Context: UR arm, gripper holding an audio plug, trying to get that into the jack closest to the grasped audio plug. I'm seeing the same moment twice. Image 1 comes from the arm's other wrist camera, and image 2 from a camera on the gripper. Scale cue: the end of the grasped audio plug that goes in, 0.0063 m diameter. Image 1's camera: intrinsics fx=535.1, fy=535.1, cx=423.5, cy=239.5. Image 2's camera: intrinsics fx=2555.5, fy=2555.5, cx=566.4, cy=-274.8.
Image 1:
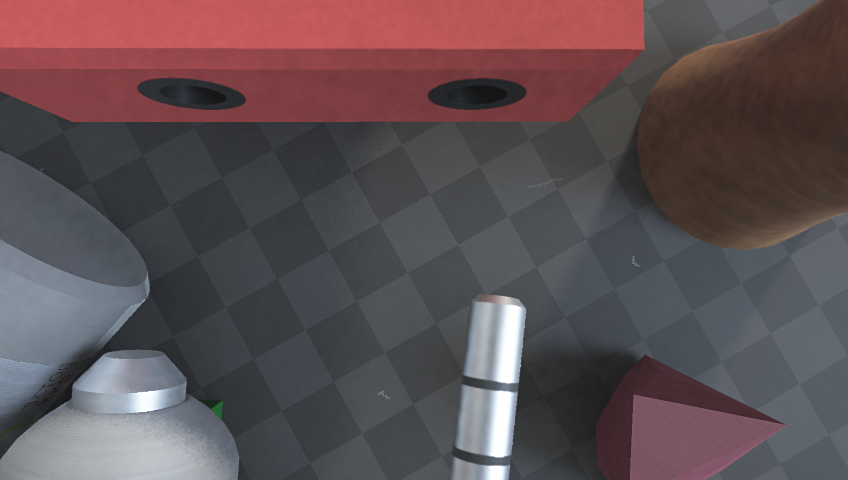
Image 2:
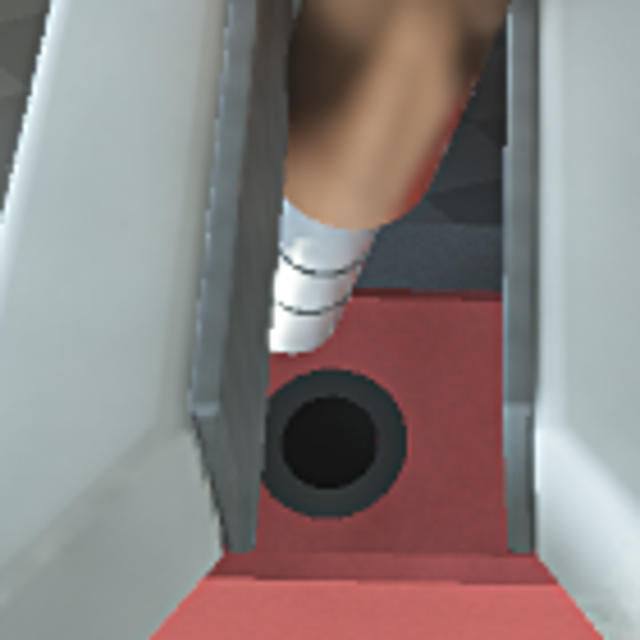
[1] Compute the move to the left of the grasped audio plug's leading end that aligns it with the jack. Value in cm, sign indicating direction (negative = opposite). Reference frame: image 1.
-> 0.22
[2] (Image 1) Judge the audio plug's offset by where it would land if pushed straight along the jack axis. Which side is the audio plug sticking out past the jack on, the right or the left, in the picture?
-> right
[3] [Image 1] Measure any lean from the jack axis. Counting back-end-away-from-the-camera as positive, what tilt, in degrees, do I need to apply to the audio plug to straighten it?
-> 7 degrees
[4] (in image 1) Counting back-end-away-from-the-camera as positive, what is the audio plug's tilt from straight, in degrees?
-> -7 degrees
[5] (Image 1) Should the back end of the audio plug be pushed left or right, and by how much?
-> Right, 7°
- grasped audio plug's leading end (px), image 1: [498, 297]
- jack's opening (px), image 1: [476, 95]
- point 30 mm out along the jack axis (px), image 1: [479, 356]
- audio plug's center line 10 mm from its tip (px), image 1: [488, 387]
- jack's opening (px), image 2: [329, 442]
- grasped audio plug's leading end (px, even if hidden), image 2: [291, 309]
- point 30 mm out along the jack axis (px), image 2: [324, 264]
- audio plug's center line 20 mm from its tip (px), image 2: [329, 206]
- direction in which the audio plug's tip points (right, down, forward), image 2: [-0.20, 0.50, 0.84]
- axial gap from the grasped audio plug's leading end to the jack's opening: 2.33 cm
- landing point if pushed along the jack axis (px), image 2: [299, 443]
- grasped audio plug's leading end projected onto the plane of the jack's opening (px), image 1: [496, 94]
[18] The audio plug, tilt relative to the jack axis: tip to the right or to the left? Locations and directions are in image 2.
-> left
